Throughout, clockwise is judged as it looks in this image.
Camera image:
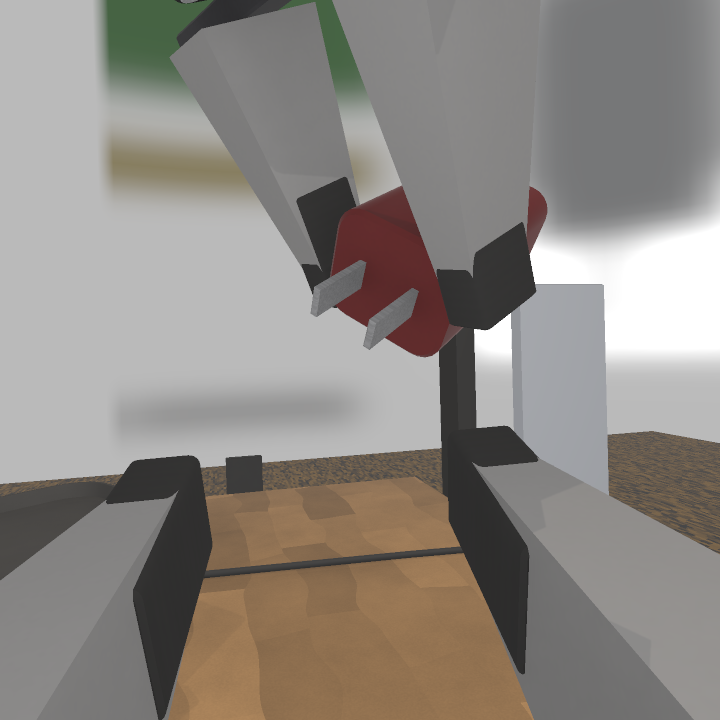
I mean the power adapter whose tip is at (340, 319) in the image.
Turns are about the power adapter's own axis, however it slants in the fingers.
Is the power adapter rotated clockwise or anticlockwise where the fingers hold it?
clockwise

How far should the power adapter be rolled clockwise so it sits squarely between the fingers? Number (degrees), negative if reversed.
-30.7
